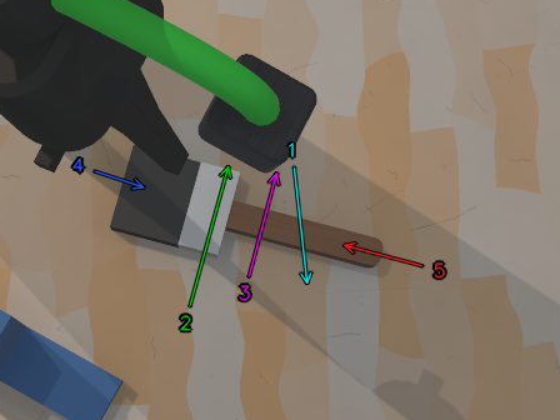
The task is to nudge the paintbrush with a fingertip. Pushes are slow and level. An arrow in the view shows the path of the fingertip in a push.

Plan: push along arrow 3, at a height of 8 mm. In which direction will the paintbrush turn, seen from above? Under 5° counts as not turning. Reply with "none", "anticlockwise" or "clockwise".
anticlockwise
